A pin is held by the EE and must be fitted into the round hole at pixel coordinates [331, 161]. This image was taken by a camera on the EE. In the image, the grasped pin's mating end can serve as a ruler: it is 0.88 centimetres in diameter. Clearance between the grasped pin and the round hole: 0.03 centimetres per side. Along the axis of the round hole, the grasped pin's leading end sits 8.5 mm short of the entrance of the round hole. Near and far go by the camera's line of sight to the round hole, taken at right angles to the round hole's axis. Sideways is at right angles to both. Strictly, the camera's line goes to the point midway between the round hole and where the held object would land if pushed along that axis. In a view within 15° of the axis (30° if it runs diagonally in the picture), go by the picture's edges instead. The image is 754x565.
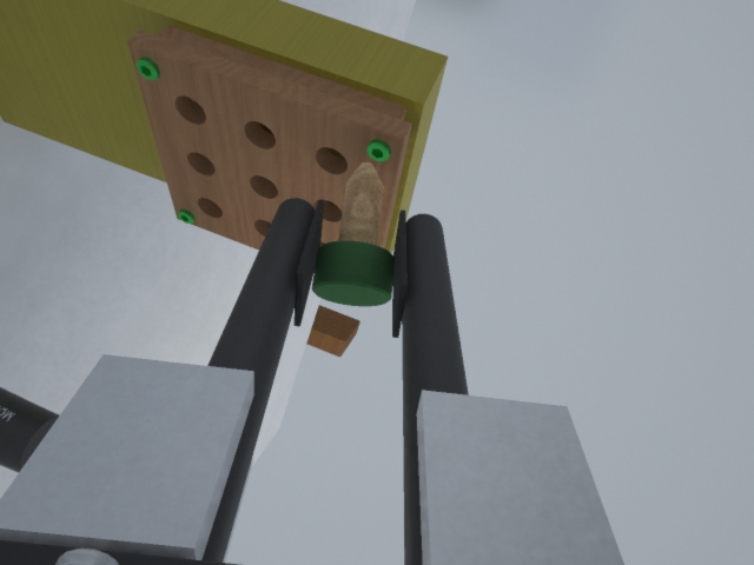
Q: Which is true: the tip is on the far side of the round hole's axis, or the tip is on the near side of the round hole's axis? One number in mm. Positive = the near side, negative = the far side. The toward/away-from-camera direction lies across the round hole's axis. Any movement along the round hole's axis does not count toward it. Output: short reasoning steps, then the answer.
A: Tip at [367, 165], round hole at [331, 161]
Gap along the axis ≈ 8.5 mm
Pushed straight in, it lands at [379, 143]
Its miss has a component of 40.2 px to the near side
Scale that way ≈ 2.67 px/mm
Offset = 40.2 / 2.67 = 15.1 mm
Answer: 15.1

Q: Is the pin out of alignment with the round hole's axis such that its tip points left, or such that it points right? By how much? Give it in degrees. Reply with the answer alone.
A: 19 degrees left

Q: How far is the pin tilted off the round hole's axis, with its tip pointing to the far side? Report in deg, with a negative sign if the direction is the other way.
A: -11

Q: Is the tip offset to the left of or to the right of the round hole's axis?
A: Right
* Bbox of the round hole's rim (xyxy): [315, 147, 347, 174]
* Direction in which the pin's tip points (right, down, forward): [0.10, -0.94, 0.31]
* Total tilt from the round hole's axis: 22 degrees
